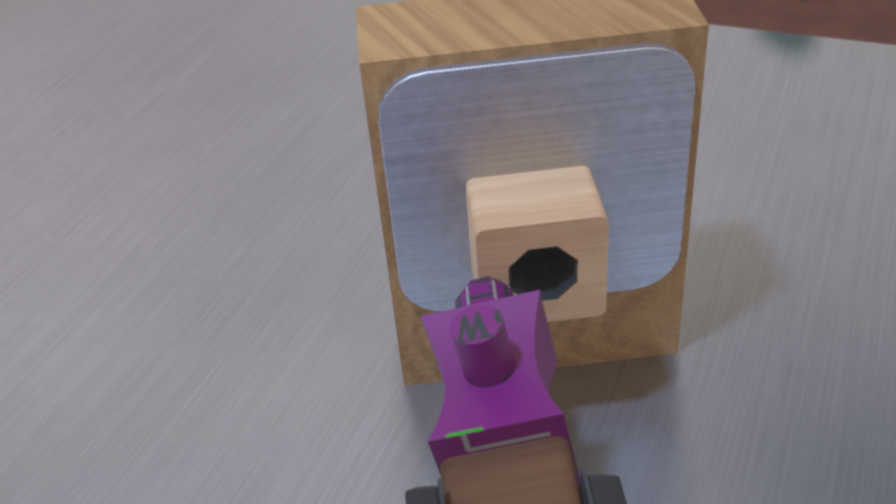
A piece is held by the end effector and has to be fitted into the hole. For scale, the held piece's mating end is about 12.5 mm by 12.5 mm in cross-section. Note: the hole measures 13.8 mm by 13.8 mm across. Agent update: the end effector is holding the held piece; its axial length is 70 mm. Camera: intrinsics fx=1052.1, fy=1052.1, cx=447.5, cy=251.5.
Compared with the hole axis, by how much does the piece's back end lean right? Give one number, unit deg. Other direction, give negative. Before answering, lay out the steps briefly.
Leading end at (484, 294)
50 mm back along its center line: (508, 475)
If it were straight, that would be at (518, 475)
The difference has a component of 10.2 px left
At about 5.52 px/mm, that's 10.2 / 5.52 = 1.8 mm
Its back end leans asin(1.8 / 50) = 2° that way, so its leading end points right
=> -2
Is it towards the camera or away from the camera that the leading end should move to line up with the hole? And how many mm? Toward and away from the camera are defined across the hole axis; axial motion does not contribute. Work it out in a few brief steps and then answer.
Leading end at (484, 294), hole at (543, 274)
Gap along the axis ≈ 0.3 mm
Pushed straight in, it lands at (484, 293)
Its miss has a component of 5.1 px away from the camera
Scale that way ≈ 3.45 px/mm
Offset = 5.1 / 3.45 = 1.5 mm
=> 1.5 mm towards
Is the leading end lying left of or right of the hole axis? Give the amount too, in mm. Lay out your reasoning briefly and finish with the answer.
Leading end at (484, 294), hole at (543, 274)
Gap along the axis ≈ 0.3 mm
Pushed straight in, it lands at (484, 293)
Its miss has a component of 61.5 px left
Scale that way ≈ 4.61 px/mm
Offset = 61.5 / 4.61 = 13.3 mm
=> 13.3 mm left
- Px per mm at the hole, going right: 4.6
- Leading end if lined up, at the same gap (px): (543, 275)
